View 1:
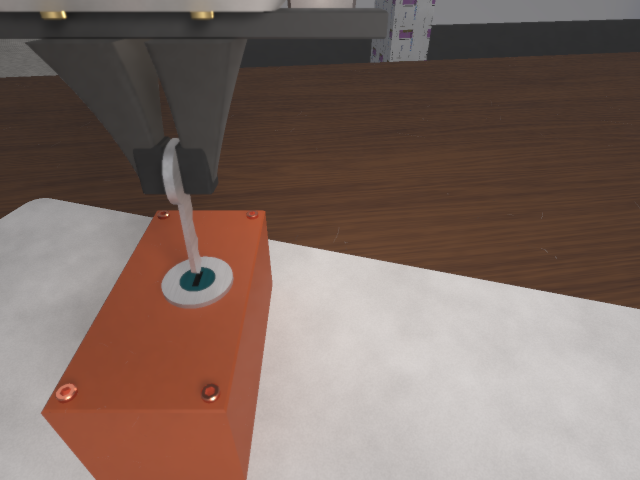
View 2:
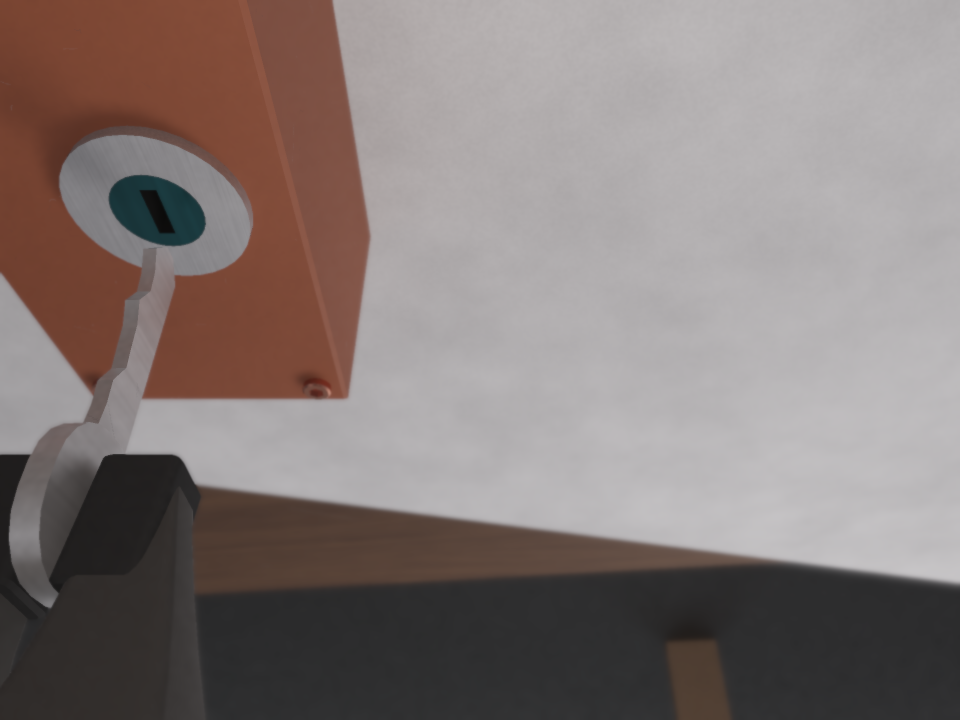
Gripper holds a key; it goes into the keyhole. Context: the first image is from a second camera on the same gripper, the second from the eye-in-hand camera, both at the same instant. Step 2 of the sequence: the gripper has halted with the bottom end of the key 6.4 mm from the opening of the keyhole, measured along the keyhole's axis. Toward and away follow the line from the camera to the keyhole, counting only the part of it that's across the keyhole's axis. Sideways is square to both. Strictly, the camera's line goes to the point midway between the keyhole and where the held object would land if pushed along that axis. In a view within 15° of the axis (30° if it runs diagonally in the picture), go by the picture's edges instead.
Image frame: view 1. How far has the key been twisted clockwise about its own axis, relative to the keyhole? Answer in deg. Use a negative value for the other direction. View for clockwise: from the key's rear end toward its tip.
0
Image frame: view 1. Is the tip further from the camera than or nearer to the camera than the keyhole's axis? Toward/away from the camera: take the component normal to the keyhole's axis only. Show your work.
View 1: tip at (197, 271), keyhole at (197, 279)
View 2: tip at (164, 253), keyhole at (158, 212)
Let g be the gap along the axis, d the offset away from view 1's camera, and s the offset to the right in view 1
s ≈ 0.7 mm
In view 1 it looks 2.9 mm out along the axis: 0.75 g + 0.66 d = 2.9
In view 2 it looks 5.3 mm out along the axis: 0.72 g - 0.38 d - 0.58 s = 5.3
Solving: g = 6.4 mm, d = -2.9 mm
Final answer: Nearer
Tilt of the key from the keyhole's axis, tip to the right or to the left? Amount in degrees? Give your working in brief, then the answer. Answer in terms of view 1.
Tip at (197, 271)
50 mm back along its center line: (174, 148)
If it were straight, that would be at (166, 148)
The difference has a component of 8.1 px to the right
At about 3.49 px/mm, that's 8.1 / 3.49 = 2.3 mm
Its rear end leans asin(2.3 / 50) = 3° that way, so its tip points to the left
Final answer: Left, 3°
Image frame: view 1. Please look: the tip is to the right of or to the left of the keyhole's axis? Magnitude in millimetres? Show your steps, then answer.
Tip at (197, 271), keyhole at (197, 279)
Gap along the axis ≈ 6.4 mm
Pushed straight in, it lands at (200, 283)
Its miss has a component of 1.9 px to the right
Scale that way ≈ 2.69 px/mm
Offset = 1.9 / 2.69 = 0.7 mm
Final answer: Right, 0.7 mm
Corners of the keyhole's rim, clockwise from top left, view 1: (197, 271), (203, 271), (198, 286), (191, 286)
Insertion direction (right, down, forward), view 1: [0.00, 0.79, 0.62]
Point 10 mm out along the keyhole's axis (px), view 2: (138, 258)
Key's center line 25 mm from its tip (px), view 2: (120, 390)
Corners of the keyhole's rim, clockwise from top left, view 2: (139, 189), (156, 189), (175, 233), (159, 233)
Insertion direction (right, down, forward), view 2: [0.00, -0.79, 0.61]
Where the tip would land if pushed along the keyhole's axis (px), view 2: (175, 224)
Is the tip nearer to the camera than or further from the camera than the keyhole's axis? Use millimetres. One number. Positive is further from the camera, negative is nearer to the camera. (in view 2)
1.0
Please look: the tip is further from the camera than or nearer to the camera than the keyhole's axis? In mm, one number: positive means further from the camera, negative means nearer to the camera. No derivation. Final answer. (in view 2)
1.0
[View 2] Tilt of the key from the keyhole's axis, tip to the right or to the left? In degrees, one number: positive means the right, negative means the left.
-2
